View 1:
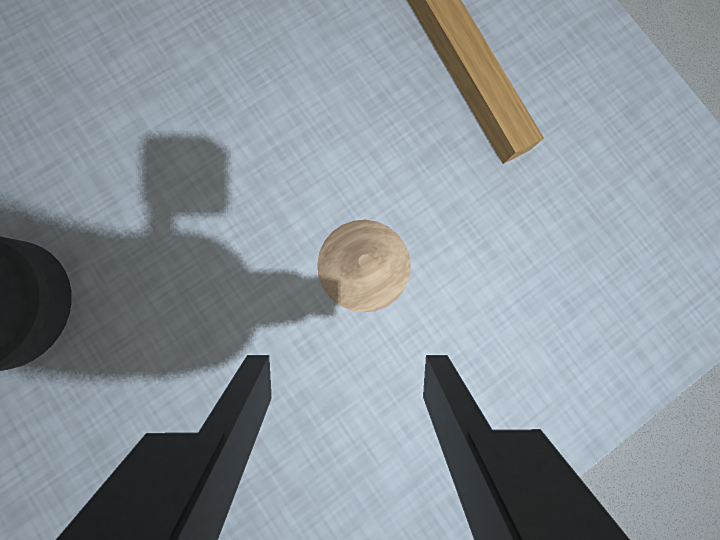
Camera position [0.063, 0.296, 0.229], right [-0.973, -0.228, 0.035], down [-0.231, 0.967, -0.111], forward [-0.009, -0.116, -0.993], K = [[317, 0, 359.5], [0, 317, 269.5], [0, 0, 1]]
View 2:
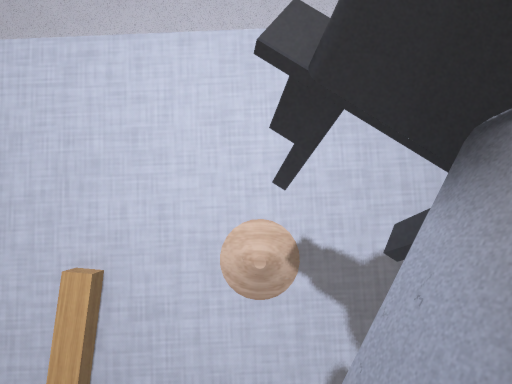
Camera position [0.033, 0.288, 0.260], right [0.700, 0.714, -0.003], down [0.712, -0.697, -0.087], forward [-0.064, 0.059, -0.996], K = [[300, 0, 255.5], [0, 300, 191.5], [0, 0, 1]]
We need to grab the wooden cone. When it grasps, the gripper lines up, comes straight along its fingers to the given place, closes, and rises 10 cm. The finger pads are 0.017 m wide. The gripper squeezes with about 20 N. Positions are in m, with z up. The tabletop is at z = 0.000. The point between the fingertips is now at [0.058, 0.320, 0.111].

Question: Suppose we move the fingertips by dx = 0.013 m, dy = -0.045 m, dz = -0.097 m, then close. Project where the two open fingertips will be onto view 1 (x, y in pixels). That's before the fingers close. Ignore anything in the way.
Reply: [303, 272] and [384, 273]

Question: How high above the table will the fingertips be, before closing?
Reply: 0.014 m

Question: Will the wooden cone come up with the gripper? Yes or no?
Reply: No
